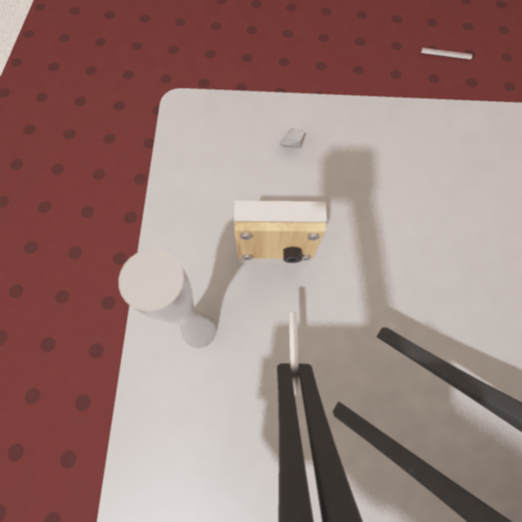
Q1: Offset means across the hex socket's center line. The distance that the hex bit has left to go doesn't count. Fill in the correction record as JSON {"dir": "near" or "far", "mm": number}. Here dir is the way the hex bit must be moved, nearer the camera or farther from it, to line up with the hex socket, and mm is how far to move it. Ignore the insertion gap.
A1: {"dir": "far", "mm": 8}
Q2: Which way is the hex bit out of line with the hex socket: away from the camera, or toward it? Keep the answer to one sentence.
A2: It is out of line toward the camera.
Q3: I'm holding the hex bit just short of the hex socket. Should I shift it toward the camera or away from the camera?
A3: I should shift it away from the camera.
